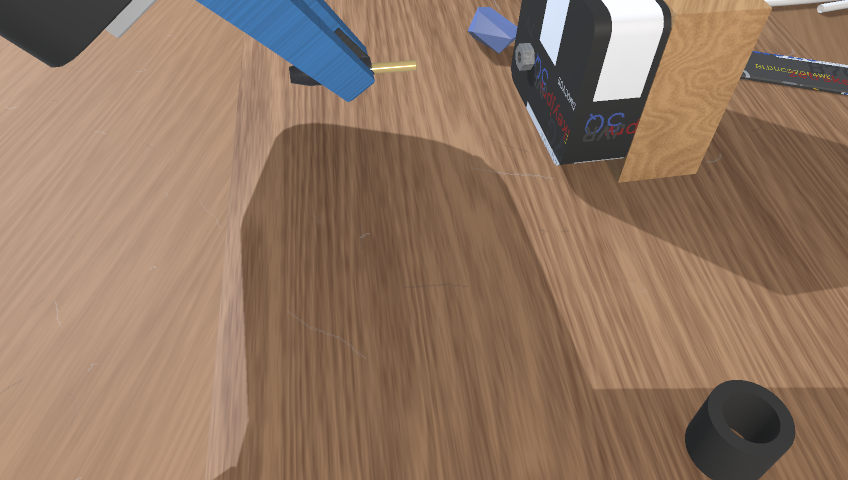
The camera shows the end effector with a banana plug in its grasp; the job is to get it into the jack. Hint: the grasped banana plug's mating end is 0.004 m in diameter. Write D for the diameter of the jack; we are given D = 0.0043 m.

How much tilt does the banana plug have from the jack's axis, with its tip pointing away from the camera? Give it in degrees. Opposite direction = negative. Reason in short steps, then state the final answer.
If it were straight, the banana plug would be seen about 79° from end-on
It's seen about 79° from end-on
Its rear end leans 79 - 79 = 0°
Final answer: 0

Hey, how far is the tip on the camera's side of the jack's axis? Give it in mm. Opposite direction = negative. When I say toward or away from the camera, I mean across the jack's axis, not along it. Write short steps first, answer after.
Tip at [416, 65], jack at [519, 57]
Gap along the axis ≈ 41.9 mm
Pushed straight in, it lands at [520, 57]
Its miss has a component of 0.9 px towards the camera
Scale that way ≈ 0.84 px/mm
Offset = 0.9 / 0.84 = 1.1 mm
Final answer: 1.1
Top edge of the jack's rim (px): [519, 51]
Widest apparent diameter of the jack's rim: 11 px
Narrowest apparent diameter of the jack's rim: 4 px
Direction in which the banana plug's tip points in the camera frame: [0.98, -0.12, 0.18]
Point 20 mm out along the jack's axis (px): [470, 61]
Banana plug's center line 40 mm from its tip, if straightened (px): [312, 73]
